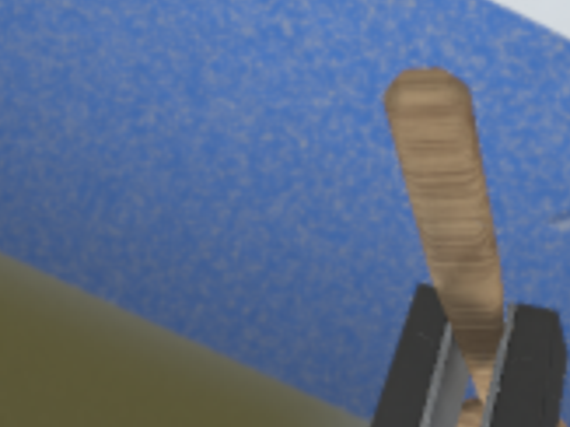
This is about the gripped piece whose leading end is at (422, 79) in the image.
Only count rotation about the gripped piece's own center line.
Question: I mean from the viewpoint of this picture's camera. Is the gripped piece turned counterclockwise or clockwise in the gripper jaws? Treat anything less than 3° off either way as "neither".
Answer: Counterclockwise

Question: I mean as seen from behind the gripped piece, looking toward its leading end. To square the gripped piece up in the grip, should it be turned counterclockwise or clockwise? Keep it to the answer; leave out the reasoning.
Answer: Counterclockwise

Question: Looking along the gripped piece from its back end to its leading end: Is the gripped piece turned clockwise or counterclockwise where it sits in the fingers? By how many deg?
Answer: 14° clockwise
